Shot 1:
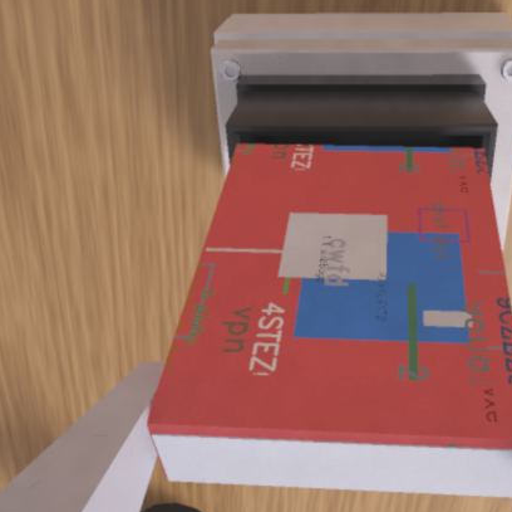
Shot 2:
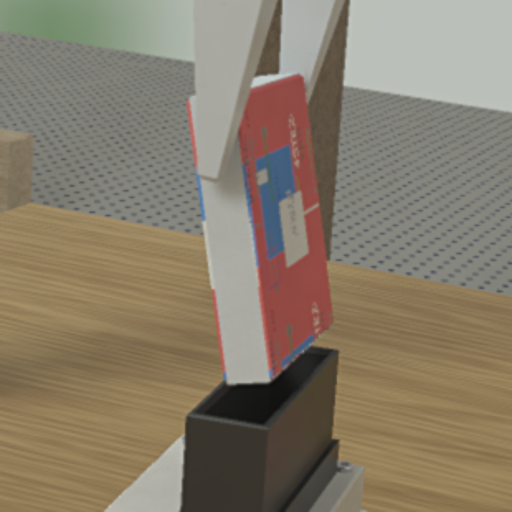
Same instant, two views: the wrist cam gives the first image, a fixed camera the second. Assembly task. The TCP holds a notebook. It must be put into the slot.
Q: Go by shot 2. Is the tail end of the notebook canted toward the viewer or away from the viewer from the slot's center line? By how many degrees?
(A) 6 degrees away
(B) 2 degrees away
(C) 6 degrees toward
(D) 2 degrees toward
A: A
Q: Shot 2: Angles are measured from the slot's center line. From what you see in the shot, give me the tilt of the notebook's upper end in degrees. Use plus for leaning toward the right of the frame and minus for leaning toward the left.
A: -11°
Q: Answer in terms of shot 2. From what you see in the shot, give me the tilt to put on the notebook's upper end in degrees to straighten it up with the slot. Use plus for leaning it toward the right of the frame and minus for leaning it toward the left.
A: 11°
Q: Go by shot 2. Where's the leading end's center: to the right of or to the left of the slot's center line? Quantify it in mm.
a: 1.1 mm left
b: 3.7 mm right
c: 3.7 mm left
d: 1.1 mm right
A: b
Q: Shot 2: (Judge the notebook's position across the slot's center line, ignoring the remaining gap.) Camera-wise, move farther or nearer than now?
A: Farther
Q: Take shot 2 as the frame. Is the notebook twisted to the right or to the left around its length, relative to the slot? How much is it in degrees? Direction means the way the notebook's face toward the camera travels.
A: 0 degrees
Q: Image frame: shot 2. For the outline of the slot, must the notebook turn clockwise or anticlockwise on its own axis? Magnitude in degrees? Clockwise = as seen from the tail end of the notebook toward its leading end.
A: 0 degrees
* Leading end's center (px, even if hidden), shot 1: (359,170)
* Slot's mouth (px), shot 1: (360,173)
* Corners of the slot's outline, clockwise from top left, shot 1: (238,137), (484,137), (476,207), (245,206)
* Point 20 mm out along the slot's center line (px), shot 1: (360,205)
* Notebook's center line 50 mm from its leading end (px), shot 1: (347,323)
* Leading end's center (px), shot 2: (282,353)
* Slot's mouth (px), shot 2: (267,379)
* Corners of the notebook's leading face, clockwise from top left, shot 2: (228,383), (293,328), (330,326), (270,381)
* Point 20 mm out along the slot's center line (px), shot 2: (272,315)
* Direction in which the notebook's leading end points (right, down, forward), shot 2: [0.10, 0.99, 0.11]
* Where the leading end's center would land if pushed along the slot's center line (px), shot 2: (280,381)
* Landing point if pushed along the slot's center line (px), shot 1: (359,158)
